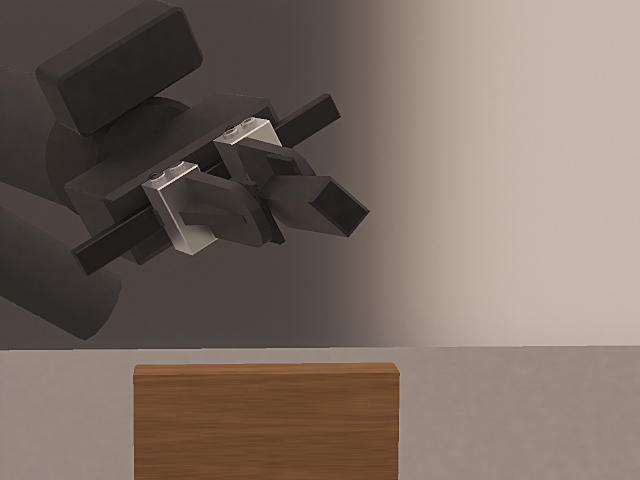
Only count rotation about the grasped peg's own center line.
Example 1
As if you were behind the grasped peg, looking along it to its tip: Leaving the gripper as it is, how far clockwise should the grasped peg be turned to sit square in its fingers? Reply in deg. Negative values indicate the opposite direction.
-19
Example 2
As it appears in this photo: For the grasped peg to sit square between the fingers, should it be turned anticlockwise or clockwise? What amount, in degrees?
clockwise, 19°
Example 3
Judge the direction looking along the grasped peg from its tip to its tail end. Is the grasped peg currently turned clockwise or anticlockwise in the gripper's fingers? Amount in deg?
anticlockwise, 19°
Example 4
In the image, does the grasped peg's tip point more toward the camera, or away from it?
toward
